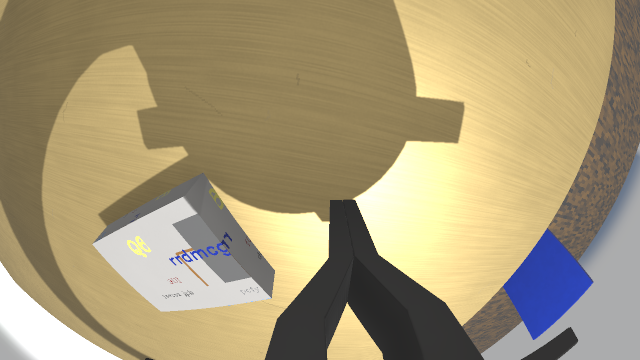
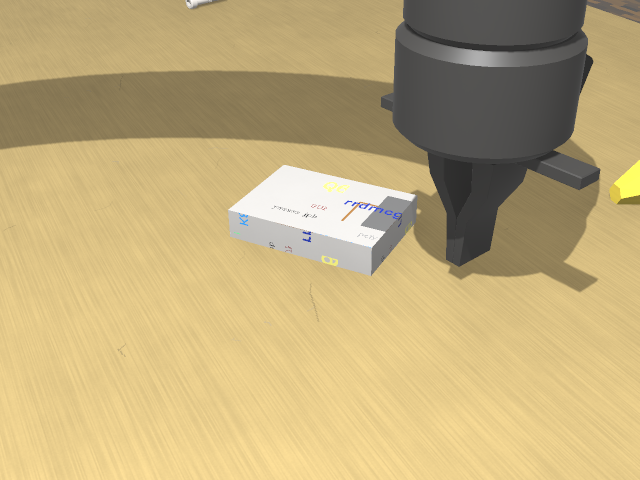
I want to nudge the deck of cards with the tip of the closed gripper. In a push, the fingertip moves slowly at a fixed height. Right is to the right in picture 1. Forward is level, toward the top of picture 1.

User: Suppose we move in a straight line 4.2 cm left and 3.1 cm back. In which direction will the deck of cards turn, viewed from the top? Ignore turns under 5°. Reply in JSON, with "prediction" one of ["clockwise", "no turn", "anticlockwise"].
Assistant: {"prediction": "clockwise"}
